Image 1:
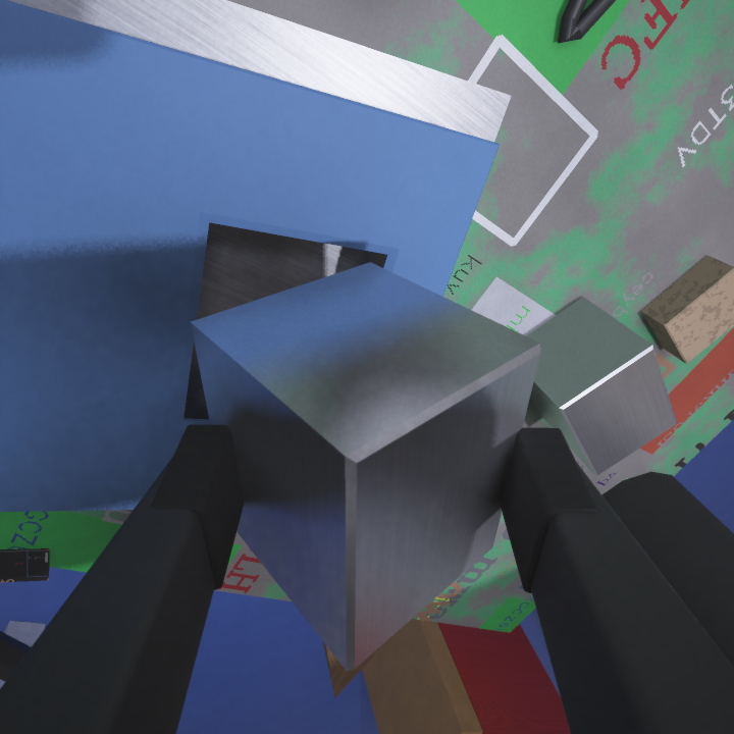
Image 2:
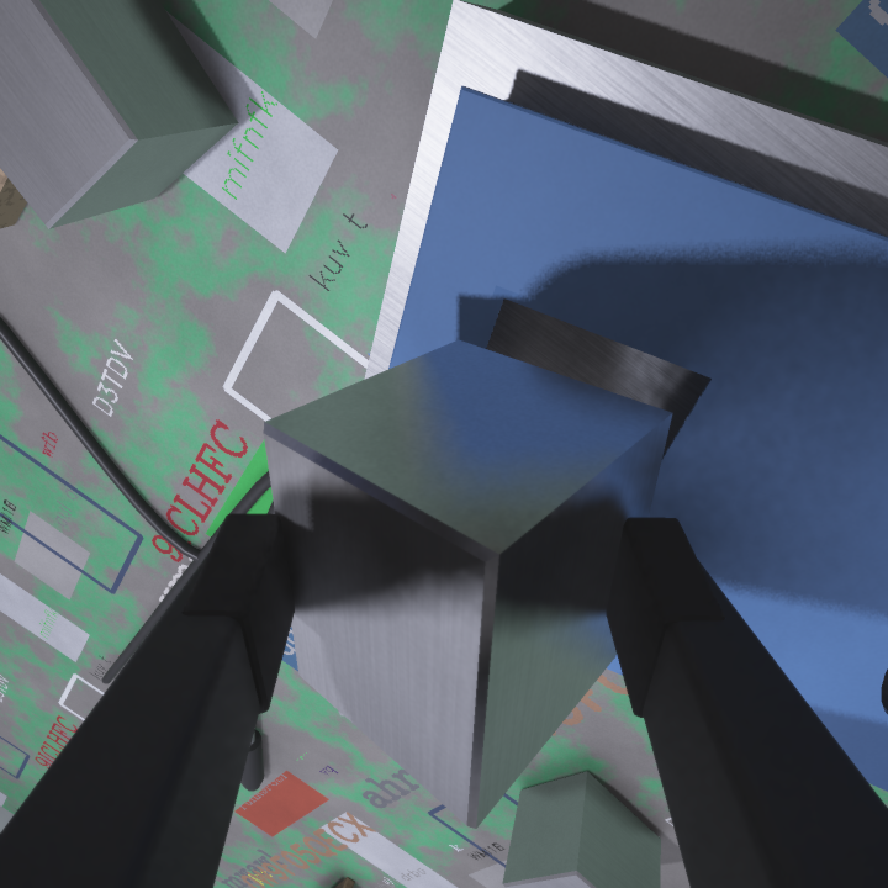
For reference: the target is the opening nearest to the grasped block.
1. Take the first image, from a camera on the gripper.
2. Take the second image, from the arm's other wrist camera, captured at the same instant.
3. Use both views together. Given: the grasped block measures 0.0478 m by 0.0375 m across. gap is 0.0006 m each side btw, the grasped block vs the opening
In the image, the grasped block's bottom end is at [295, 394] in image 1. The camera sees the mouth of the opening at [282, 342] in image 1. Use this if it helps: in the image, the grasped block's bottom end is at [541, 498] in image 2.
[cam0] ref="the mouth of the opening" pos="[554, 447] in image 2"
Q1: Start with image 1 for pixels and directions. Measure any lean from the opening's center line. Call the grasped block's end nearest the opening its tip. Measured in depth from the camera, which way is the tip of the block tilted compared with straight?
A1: Toward the camera
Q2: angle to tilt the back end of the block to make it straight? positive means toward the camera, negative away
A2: +6°
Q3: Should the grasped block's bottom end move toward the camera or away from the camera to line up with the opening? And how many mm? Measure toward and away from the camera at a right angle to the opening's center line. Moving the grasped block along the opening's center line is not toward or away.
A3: 1.2 mm toward
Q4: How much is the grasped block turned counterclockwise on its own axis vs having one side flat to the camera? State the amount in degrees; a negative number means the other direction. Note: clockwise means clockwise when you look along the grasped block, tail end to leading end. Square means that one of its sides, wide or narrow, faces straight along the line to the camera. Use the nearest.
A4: -35
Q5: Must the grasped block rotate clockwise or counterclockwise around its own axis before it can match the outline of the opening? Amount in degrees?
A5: 16 deg clockwise
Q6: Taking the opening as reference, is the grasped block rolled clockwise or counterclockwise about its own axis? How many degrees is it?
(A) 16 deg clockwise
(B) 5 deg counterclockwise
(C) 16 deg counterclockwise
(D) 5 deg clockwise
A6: C
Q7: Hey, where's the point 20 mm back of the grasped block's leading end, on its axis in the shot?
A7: [358, 446]
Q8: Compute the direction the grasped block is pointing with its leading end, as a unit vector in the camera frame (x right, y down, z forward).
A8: [-0.65, -0.44, 0.62]
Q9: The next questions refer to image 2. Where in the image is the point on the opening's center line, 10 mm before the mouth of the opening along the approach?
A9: [546, 475]
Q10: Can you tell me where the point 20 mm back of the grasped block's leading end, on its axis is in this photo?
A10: [467, 556]
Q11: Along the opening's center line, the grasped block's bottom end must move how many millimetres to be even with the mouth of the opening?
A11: 19.0 mm
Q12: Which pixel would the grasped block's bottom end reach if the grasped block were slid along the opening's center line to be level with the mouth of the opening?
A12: [556, 442]
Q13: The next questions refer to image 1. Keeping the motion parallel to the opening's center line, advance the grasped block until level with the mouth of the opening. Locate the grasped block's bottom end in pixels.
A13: [281, 347]
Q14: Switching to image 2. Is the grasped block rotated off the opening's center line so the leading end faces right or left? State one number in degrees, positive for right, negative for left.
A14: 25
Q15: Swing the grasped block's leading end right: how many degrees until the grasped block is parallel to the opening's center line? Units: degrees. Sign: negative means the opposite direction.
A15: -25
